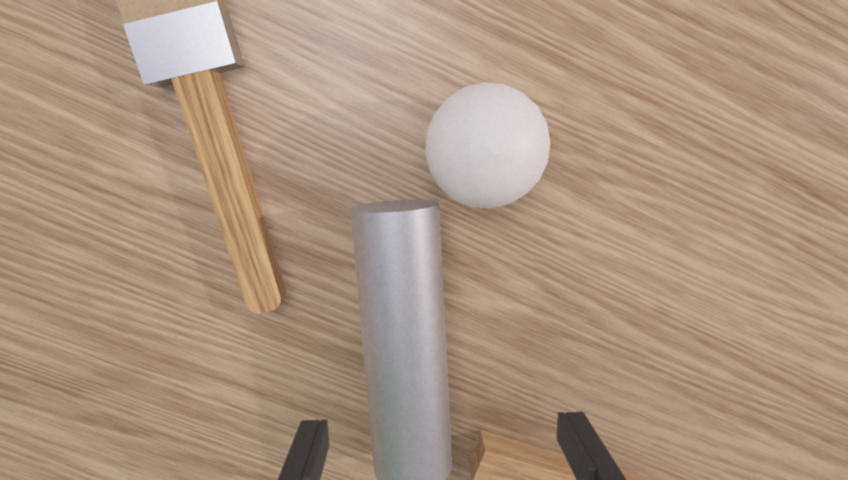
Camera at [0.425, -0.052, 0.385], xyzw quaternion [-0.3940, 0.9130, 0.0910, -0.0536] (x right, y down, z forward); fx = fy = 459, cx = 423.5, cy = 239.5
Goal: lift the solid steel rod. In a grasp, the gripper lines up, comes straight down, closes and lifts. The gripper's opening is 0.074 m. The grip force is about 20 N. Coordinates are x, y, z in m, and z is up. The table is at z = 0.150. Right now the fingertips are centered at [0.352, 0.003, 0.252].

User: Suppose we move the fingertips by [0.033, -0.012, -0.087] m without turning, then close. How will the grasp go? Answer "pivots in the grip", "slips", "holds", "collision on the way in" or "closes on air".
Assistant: pivots in the grip

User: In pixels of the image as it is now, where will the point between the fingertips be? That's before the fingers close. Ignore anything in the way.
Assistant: [404, 263]

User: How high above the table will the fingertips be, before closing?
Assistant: 0.014 m
